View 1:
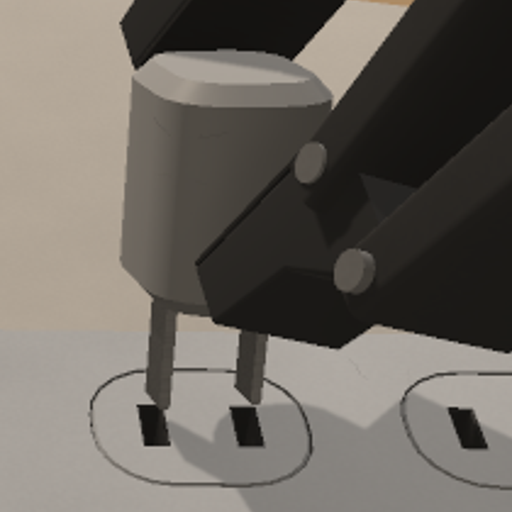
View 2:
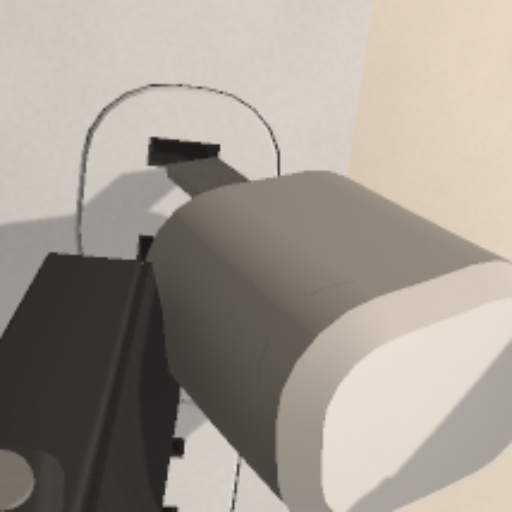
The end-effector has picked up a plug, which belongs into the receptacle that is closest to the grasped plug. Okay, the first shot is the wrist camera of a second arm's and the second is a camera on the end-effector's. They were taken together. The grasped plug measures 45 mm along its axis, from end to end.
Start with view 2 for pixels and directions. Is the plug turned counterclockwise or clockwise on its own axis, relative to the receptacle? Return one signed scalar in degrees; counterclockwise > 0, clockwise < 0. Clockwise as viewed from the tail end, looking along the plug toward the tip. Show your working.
Across its tip, its midline runs from [167, 219] to [216, 211]
Matched to the receptacle, that would run from [167, 216] to [216, 214]
So it's rolled about 8° counterclockwise
Answer: 8

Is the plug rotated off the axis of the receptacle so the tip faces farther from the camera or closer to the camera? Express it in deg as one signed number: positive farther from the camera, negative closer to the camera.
-6

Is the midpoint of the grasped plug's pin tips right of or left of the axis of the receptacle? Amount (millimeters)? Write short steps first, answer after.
Tip at [192, 215], receptacle at [177, 204]
Gap along the axis ≈ 3.3 mm
Pushed straight in, it lands at [189, 205]
Its miss has a component of 11.7 px right
Scale that way ≈ 8.28 px/mm
Offset = 11.7 / 8.28 = 1.4 mm
Answer: Right, 1.4 mm

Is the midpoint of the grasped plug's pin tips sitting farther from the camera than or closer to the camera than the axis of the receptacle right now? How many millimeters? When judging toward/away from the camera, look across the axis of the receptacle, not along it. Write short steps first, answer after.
View 2: tip at [192, 215], receptacle at [177, 204]
View 1: tip at [202, 399], receptacle at [200, 425]
Let g be the gap along the axis, d the offset away from view 2's camera, and s the offset to the right in view 2
s ≈ 1.4 mm
In view 2 it looks 1.6 mm out along the axis: 0.36 g + 0.93 d - 0.02 s = 1.6
In view 1 it looks 3.5 mm out along the axis: 0.76 g + 0.35 d + 0.55 s = 3.5
Solving: g = 3.4 mm, d = 0.4 mm
Answer: Farther, 0.4 mm

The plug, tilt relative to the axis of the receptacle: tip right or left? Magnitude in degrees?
Left, 18°

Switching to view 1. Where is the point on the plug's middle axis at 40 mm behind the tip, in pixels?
[228, 105]

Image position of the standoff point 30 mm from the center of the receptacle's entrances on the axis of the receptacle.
[234, 246]

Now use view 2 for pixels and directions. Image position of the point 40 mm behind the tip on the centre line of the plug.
[400, 384]

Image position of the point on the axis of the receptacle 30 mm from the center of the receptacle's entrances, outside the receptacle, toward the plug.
[202, 320]

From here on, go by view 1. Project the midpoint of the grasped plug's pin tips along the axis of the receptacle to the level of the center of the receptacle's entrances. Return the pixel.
[198, 418]
